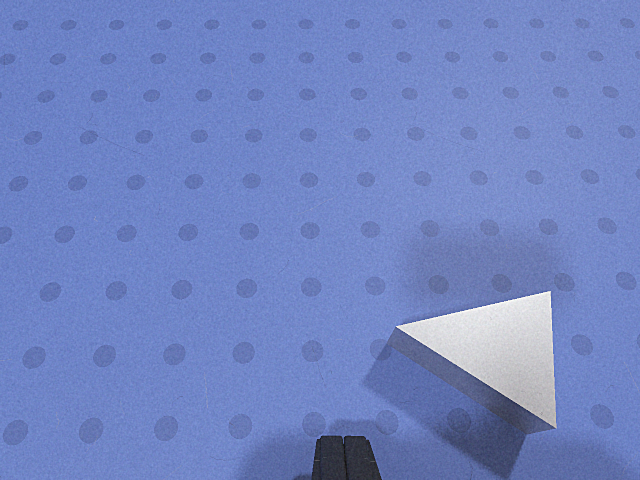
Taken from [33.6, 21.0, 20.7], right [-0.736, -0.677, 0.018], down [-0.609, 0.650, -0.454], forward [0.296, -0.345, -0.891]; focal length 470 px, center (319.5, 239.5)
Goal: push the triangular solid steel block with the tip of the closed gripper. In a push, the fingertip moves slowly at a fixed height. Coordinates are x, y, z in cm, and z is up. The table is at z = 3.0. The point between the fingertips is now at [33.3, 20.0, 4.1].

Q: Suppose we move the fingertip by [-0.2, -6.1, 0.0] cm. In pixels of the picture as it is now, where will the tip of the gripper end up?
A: [456, 330]

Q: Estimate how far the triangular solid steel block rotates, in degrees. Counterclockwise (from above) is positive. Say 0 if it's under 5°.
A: -43

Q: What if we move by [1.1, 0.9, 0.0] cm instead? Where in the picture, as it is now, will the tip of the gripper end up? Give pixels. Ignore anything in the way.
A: [298, 460]
